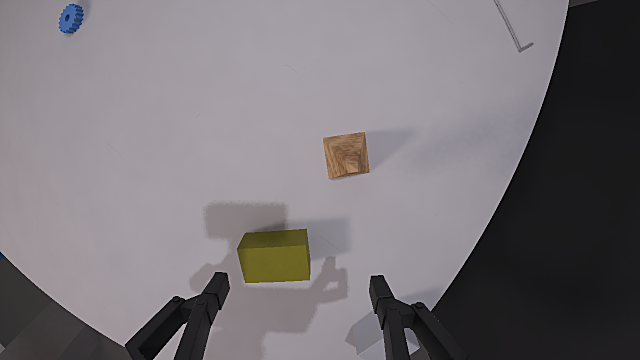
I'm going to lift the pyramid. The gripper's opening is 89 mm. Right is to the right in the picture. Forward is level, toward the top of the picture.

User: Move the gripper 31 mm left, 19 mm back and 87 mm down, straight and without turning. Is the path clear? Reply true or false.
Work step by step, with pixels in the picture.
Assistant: Path of the gripper's tip: (298, 284) to (271, 244)
Height above the table: 117 mm to 30 mm
Nothing is in the way.
Answer: true

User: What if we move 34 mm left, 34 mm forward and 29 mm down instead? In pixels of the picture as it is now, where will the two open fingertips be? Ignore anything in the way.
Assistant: (189, 213) and (315, 217)

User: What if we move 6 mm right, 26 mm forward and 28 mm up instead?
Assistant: (219, 272) and (395, 274)

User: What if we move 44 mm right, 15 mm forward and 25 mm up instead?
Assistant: (293, 290) and (453, 282)

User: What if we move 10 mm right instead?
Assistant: (243, 282) and (384, 283)

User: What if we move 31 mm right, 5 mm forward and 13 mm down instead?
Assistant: (278, 265) and (411, 263)

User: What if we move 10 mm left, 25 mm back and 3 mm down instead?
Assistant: (222, 306) and (351, 311)
